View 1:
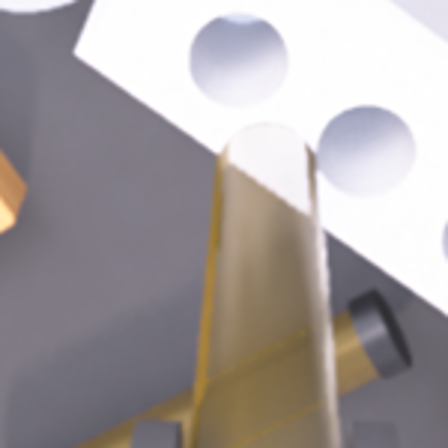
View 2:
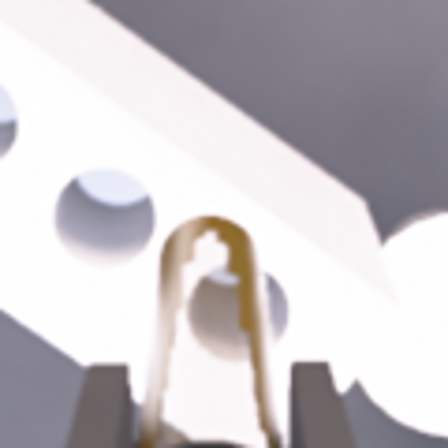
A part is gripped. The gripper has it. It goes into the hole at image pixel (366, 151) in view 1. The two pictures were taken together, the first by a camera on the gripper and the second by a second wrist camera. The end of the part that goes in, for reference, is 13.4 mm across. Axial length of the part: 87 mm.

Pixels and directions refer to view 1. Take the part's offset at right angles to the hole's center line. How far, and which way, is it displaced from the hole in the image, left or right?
13.6 mm left
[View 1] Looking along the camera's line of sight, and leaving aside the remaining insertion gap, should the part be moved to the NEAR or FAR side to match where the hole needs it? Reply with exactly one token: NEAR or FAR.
FAR
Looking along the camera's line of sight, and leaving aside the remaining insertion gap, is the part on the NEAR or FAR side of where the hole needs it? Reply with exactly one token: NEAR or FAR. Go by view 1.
NEAR
